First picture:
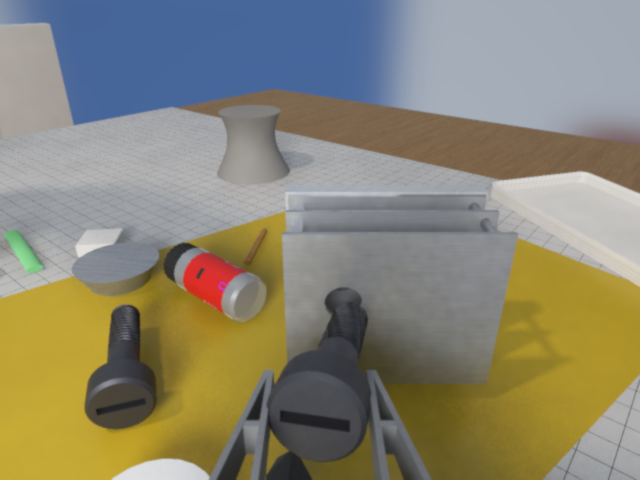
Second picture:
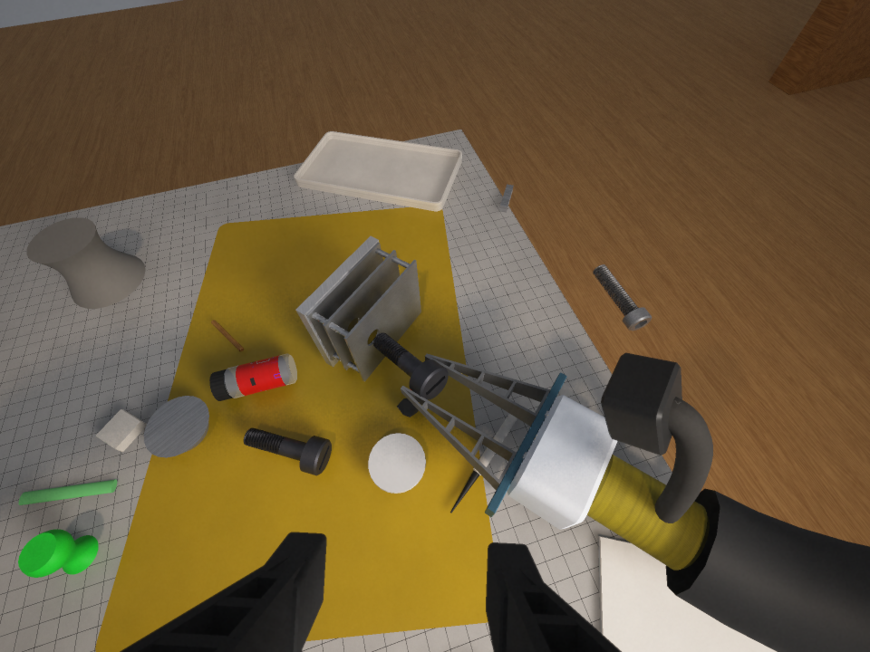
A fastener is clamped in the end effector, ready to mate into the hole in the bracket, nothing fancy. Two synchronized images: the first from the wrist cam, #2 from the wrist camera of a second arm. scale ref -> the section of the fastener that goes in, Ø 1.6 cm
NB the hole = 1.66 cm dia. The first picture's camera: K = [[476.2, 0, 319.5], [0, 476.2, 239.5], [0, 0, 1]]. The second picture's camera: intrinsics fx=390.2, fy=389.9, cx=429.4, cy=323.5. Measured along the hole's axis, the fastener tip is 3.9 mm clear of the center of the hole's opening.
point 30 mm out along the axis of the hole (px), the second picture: (400, 353)
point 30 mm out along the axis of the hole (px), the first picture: (346, 348)
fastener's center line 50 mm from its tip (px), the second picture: (416, 369)
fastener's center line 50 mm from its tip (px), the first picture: (329, 379)
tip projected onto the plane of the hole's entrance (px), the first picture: (349, 312)
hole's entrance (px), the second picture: (373, 337)
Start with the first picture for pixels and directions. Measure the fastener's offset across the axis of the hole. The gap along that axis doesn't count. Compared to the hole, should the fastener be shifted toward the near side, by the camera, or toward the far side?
Toward the near side, 5.4 mm.
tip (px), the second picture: (379, 339)
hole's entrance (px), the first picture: (343, 303)
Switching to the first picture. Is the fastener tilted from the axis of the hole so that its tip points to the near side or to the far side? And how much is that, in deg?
far side, 13°
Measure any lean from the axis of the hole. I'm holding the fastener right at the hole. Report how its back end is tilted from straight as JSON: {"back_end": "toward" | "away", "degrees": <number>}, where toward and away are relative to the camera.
{"back_end": "toward", "degrees": 13}
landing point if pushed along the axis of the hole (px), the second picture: (376, 337)
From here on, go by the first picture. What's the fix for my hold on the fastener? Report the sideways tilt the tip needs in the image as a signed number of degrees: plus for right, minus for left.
-11°
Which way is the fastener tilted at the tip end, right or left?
Right
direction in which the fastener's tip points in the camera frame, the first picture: [0.20, -0.26, 0.95]
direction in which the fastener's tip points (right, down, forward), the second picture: [-0.68, -0.47, 0.57]
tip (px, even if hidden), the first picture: (350, 318)
